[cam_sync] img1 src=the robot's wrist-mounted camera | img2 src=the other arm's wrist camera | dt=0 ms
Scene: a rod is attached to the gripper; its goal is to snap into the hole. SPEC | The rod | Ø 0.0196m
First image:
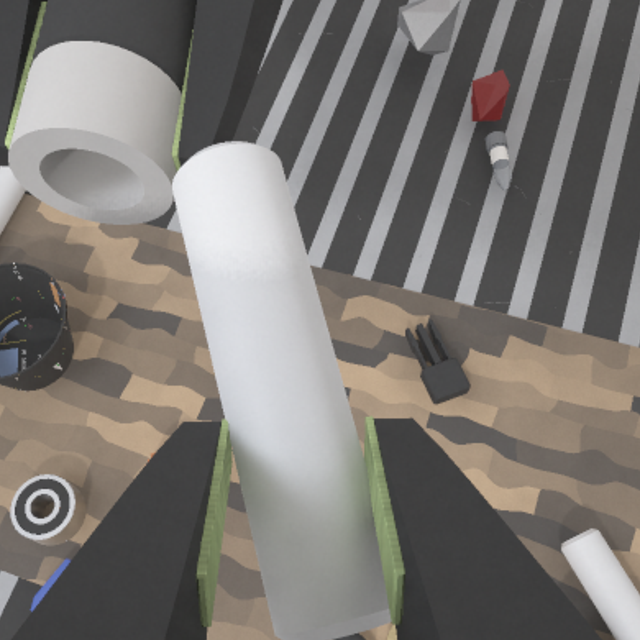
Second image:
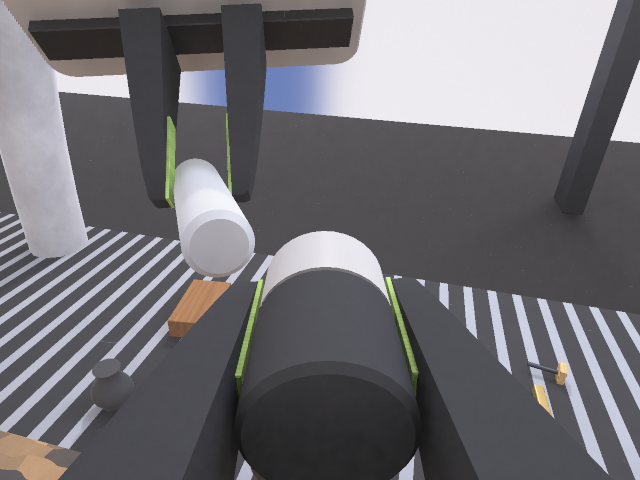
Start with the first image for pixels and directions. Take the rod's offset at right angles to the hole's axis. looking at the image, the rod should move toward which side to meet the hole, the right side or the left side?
the left side
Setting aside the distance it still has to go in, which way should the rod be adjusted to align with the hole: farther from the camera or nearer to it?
Farther
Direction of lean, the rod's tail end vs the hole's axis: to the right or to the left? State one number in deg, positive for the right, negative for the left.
19
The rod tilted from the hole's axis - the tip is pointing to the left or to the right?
left
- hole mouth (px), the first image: (92, 181)
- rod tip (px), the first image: (225, 169)
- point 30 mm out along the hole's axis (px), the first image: (62, 323)
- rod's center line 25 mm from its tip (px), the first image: (257, 297)
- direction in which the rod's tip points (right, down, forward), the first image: [-0.24, -0.93, 0.27]
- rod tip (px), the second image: (219, 246)
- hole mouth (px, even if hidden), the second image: (324, 284)
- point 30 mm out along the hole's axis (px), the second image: (323, 237)
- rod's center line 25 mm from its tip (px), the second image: (209, 218)
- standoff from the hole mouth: 2.8 mm
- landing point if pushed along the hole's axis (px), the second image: (217, 251)
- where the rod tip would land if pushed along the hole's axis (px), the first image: (227, 156)
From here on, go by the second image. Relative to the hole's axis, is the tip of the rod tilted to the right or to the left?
right
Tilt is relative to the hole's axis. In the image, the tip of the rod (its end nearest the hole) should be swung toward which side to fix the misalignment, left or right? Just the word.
left
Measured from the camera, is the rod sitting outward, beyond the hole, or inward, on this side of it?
Inward
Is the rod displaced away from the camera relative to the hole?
No
